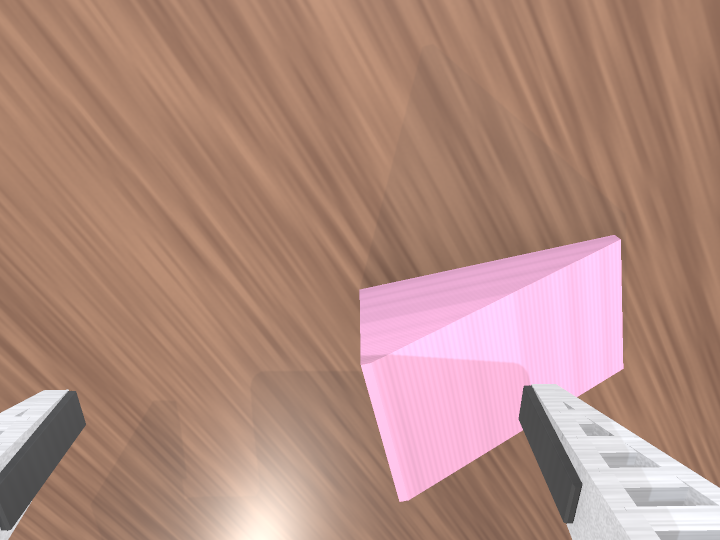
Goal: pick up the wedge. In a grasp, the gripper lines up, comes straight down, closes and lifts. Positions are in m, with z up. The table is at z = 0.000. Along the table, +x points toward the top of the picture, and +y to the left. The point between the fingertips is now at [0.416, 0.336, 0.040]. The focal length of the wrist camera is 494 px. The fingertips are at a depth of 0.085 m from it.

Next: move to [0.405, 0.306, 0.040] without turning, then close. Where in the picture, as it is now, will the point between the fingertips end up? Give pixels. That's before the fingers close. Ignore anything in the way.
[468, 451]

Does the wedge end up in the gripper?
No.
